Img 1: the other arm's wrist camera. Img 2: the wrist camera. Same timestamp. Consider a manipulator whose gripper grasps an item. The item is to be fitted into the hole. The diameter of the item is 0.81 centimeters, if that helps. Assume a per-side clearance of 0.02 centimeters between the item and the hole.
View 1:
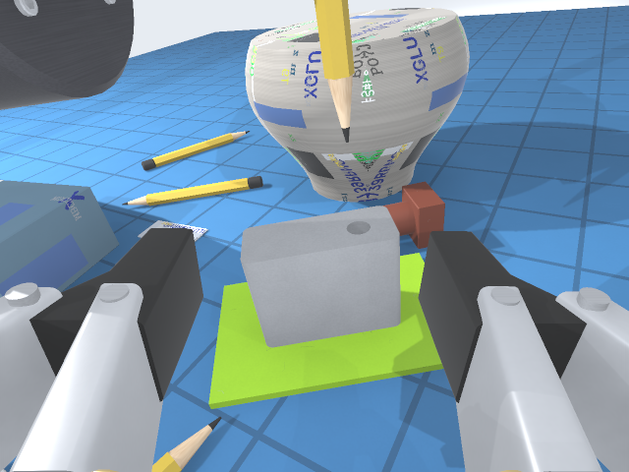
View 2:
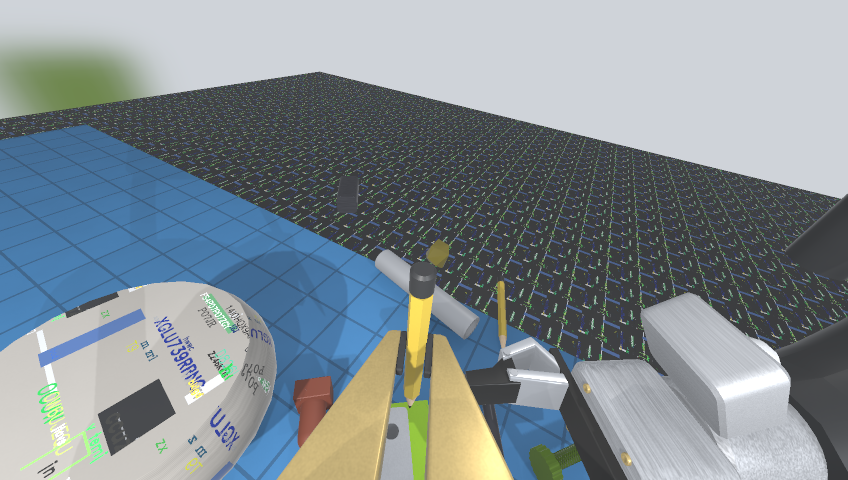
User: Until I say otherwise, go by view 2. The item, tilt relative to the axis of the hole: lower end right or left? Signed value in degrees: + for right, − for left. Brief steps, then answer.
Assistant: Lower end at (409, 407)
50 mm back along its center line: (414, 355)
If it were straight, that would be at (418, 353)
The difference has a component of 3.1 px left
At about 2.49 px/mm, that's 3.1 / 2.49 = 1.2 mm
Its top leans asin(1.2 / 50) = 1° that way, so its lower end points right
Answer: 1
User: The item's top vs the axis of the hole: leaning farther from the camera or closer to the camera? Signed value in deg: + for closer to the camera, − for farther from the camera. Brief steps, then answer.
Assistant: If it were straight, the item would be seen about 23° from end-on
It's seen about 21° from end-on
Its top leans 23 - 21 = 2° closer to the camera, so its lower end points farther from the camera
Answer: 2
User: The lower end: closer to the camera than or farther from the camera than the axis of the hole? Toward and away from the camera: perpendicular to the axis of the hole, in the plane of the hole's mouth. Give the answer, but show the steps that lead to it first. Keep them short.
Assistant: View 2: lower end at (409, 407), hole at (391, 431)
View 1: lower end at (347, 142), hole at (358, 227)
Let g be the gap along the axis, d the offset away from view 2's camera, and s the offset to the right in view 2
s ≈ 8.3 mm
In view 2 it looks 10.6 mm out along the axis: 0.33 g + 0.94 d - 0.06 s = 10.6
In view 1 it looks 25.0 mm out along the axis: 0.83 g - 0.03 d - 0.56 s = 25.0
Solving: g = 35.7 mm, d = -0.7 mm
Answer: Closer
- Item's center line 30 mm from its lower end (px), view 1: (334, 26)
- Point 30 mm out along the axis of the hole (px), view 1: (351, 148)
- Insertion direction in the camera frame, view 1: [0.13, 0.81, 0.58]
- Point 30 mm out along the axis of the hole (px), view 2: (393, 409)
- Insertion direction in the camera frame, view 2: [-0.10, 0.78, 0.62]
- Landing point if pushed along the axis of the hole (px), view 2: (405, 434)
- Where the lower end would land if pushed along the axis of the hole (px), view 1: (356, 241)
